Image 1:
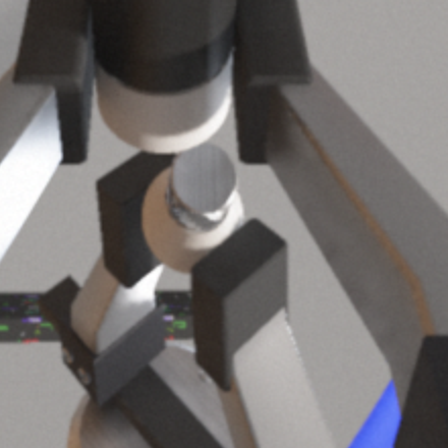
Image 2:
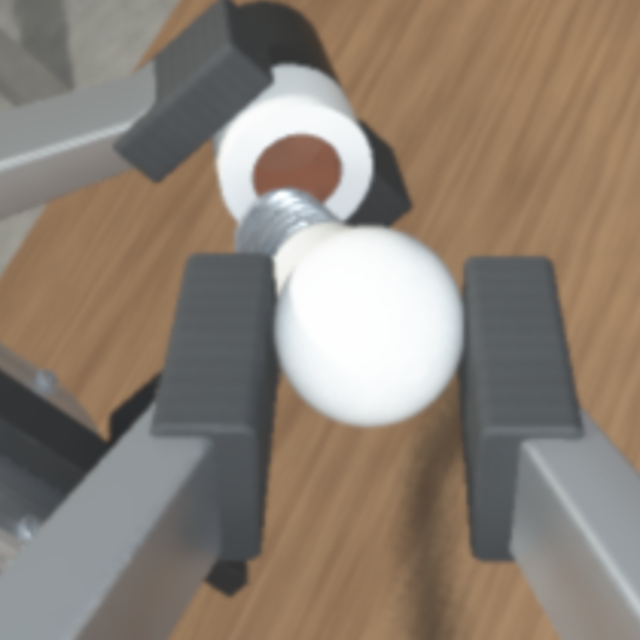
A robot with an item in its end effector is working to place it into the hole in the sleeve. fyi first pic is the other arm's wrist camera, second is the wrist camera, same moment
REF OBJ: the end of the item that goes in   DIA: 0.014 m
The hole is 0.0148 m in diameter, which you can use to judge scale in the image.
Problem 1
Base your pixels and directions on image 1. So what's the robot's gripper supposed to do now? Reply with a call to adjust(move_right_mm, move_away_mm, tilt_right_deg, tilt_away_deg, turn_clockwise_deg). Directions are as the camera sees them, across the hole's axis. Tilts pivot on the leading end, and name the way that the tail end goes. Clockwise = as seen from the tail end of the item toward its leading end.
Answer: adjust(-8.3, 0.9, 4, -15, 0)
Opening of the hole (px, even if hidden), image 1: [162, 92]
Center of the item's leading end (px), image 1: [204, 176]
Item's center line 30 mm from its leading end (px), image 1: [191, 218]
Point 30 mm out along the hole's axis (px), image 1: [162, 186]
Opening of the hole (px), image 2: [297, 174]
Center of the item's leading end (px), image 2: [279, 233]
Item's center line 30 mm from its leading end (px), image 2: [374, 329]
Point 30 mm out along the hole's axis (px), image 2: [332, 282]
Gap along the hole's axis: 24.6 mm
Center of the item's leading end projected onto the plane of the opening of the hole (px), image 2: [256, 148]
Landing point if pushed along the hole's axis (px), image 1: [208, 98]

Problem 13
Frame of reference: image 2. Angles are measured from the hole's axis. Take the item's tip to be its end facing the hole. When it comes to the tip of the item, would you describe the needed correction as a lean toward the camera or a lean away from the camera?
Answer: Toward

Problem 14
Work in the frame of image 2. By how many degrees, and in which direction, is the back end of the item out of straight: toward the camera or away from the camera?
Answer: 5°, toward the camera
